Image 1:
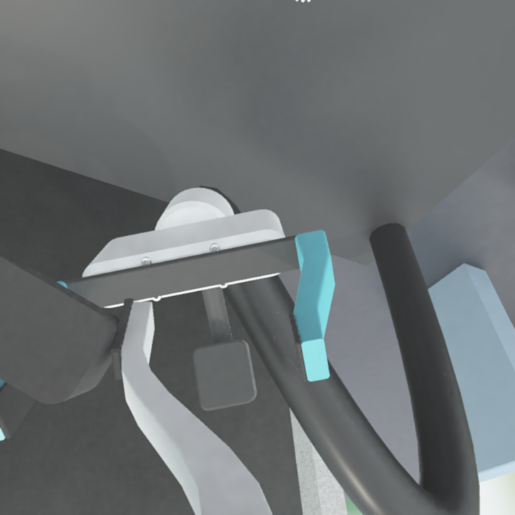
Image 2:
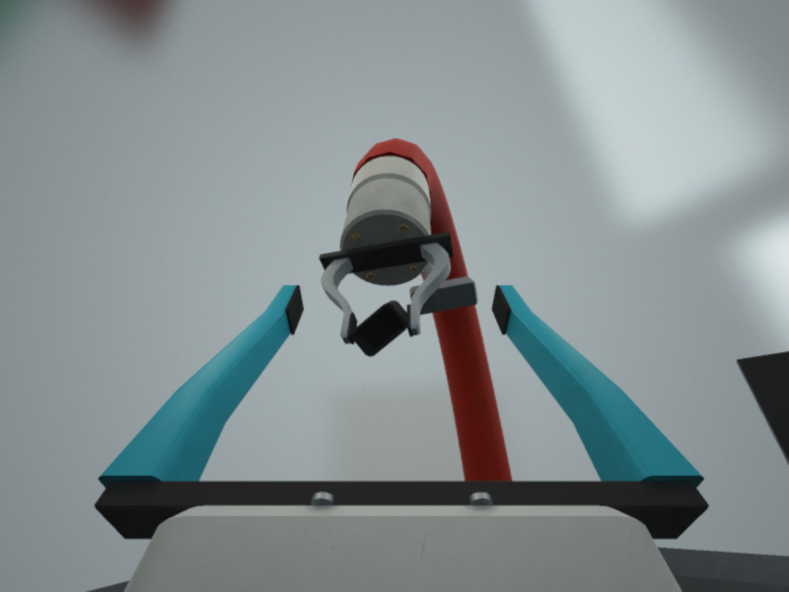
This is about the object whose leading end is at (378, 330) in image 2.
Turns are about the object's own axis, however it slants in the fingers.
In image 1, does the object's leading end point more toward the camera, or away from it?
Away

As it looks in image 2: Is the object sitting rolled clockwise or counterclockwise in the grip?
Counterclockwise

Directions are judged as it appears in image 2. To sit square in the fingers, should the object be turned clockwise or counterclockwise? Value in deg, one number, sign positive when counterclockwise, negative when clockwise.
-31

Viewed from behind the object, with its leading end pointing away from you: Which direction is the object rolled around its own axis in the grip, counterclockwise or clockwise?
Clockwise

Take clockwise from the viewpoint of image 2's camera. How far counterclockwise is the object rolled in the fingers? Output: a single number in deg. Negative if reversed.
31
